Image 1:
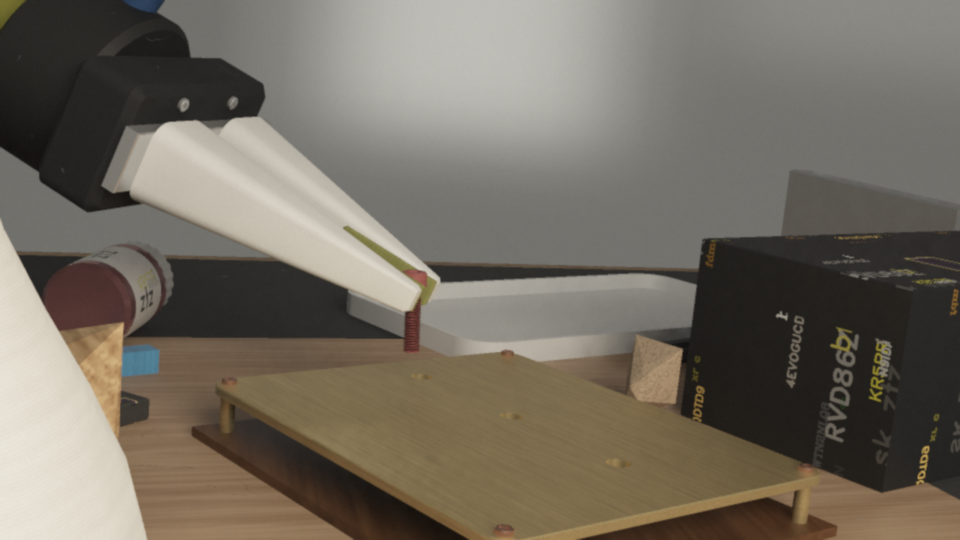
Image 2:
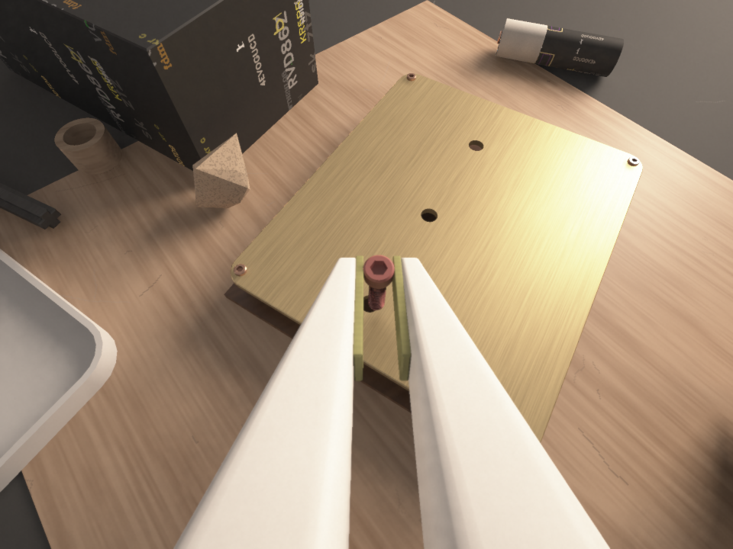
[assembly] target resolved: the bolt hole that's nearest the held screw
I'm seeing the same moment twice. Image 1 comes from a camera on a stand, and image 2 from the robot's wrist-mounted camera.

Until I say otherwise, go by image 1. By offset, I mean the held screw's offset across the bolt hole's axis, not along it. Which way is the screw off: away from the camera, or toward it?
toward

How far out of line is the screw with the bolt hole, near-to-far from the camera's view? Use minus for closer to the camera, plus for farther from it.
-0.8 mm

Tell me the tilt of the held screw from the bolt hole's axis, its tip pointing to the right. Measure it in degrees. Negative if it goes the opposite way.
3

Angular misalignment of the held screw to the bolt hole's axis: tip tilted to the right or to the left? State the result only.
right
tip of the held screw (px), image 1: (411, 351)
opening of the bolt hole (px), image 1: (421, 376)
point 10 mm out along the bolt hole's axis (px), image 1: (424, 349)
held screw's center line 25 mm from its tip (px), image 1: (413, 281)
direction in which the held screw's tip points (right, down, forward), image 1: [-0.04, 0.99, 0.16]
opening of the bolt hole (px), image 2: (369, 303)
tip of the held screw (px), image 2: (376, 303)
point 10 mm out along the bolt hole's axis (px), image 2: (369, 292)
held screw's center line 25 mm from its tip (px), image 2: (378, 273)
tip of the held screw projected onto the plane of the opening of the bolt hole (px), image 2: (375, 312)
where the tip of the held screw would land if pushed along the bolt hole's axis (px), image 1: (409, 376)

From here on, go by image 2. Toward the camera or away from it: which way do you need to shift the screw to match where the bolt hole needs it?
Away

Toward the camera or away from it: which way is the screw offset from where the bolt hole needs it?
Toward

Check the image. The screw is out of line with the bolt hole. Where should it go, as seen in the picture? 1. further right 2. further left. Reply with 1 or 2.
2

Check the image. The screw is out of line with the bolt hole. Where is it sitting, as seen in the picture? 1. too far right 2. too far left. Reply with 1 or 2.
1
